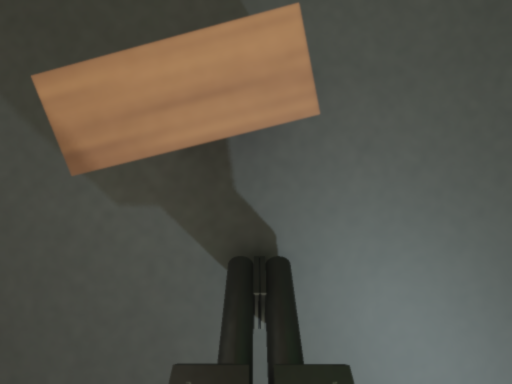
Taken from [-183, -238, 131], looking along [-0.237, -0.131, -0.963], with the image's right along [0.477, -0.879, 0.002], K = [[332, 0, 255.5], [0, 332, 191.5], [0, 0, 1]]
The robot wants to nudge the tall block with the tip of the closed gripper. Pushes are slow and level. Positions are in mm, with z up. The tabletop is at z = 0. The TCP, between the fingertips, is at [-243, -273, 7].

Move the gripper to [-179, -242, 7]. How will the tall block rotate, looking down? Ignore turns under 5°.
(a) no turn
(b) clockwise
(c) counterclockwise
c

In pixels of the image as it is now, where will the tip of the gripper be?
[267, 94]

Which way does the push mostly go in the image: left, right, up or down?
up

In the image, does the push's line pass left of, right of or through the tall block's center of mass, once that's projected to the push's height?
Right of it

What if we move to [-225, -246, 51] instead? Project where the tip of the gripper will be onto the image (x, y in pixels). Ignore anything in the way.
[205, 259]
